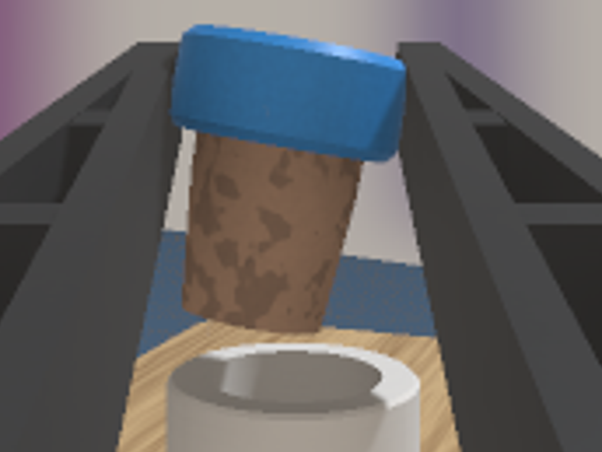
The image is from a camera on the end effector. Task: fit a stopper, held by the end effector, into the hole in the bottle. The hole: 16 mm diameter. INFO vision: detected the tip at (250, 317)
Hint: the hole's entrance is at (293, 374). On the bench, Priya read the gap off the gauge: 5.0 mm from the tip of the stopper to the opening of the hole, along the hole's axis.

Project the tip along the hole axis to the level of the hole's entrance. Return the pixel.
(250, 375)
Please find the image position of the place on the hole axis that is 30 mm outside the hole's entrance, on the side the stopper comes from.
(295, 39)
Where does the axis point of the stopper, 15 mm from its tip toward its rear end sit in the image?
(279, 150)
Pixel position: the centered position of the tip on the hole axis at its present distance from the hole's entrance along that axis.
(293, 317)
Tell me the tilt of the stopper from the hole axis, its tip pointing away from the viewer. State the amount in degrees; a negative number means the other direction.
-5
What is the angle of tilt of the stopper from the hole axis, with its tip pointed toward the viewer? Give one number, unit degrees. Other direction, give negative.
5
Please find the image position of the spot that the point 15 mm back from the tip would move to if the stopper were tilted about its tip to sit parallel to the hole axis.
(252, 149)
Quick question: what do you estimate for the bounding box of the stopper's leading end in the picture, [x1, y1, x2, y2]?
[181, 301, 320, 334]
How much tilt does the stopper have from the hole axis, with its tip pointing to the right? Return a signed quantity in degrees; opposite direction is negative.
-10
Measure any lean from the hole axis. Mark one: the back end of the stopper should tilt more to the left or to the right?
left
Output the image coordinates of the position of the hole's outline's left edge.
(205, 374)
